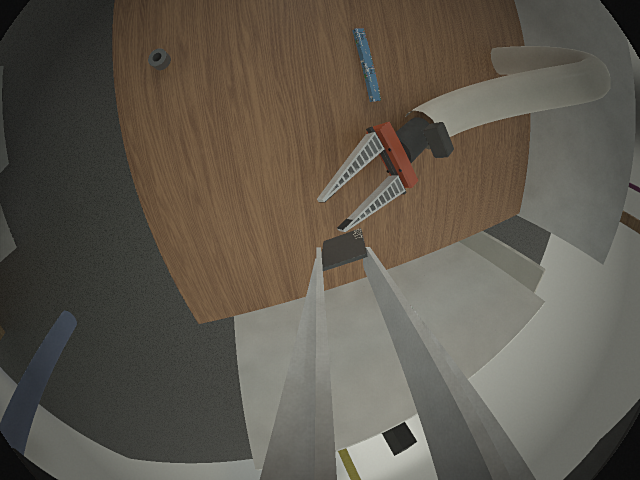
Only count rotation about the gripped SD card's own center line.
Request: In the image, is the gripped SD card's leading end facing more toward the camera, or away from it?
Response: away
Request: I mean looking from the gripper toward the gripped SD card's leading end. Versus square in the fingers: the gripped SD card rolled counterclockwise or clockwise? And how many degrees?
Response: counterclockwise, 24 deg
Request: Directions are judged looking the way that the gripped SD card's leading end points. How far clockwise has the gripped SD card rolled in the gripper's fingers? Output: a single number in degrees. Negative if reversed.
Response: -24
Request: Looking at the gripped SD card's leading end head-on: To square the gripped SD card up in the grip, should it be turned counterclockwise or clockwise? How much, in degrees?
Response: counterclockwise, 24 deg
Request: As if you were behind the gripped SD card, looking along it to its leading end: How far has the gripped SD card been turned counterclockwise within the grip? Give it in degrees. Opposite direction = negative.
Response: 24
